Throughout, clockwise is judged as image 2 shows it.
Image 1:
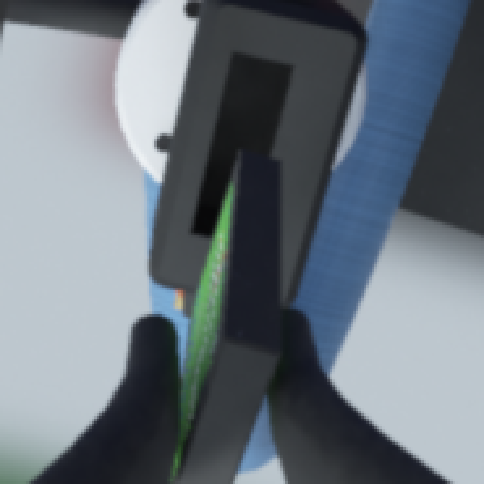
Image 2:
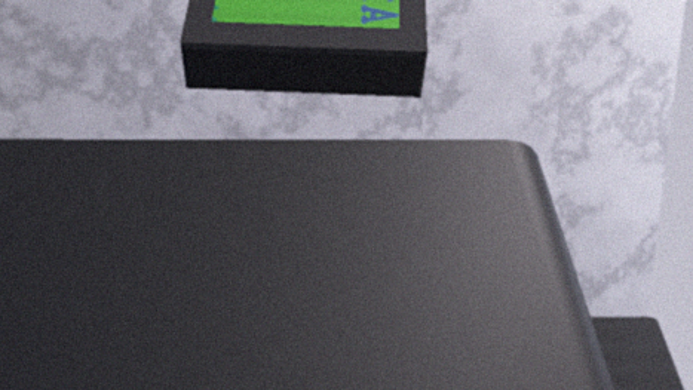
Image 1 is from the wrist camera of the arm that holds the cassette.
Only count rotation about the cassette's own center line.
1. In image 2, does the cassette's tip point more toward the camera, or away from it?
Toward

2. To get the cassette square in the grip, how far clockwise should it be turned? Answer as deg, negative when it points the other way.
18.4
